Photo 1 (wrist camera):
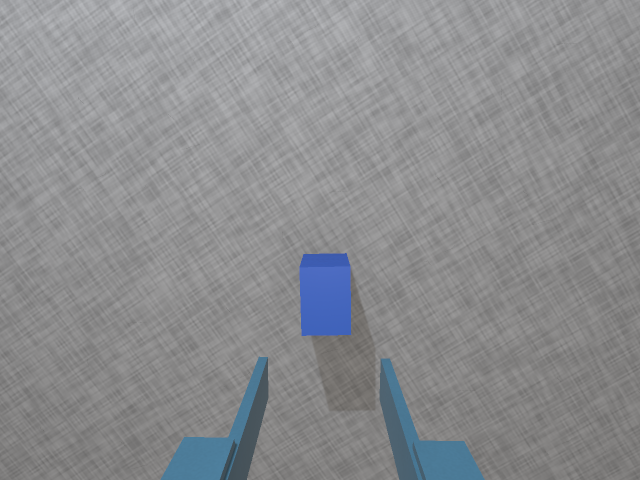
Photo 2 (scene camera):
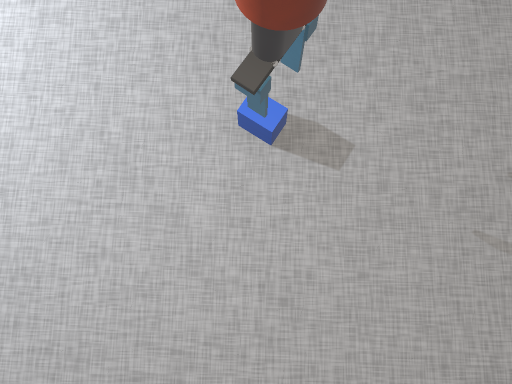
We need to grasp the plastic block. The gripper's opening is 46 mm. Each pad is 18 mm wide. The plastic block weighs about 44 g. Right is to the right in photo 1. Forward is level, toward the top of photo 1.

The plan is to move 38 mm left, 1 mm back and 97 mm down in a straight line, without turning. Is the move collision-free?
No
